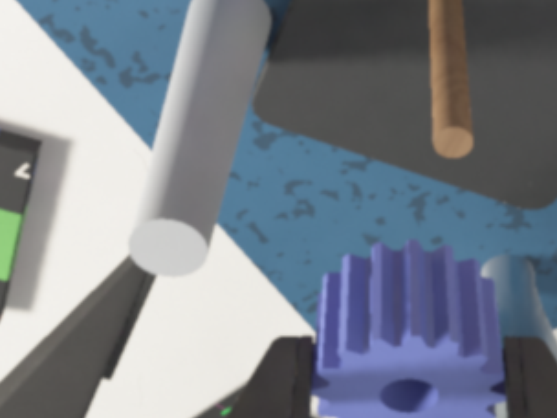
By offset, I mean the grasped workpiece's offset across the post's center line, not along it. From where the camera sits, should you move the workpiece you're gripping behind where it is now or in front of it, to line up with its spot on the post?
Behind
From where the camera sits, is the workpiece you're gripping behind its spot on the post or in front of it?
In front
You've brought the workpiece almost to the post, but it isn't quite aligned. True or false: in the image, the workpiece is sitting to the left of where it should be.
True
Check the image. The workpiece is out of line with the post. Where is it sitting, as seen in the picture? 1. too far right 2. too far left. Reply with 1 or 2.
2
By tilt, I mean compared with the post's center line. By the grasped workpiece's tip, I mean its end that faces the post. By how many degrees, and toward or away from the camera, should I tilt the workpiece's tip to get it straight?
4.1 degrees, away from the camera.
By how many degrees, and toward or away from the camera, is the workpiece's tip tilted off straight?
4.1 degrees, toward the camera.
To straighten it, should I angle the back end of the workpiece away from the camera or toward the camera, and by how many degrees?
Toward the camera, 4.1 degrees
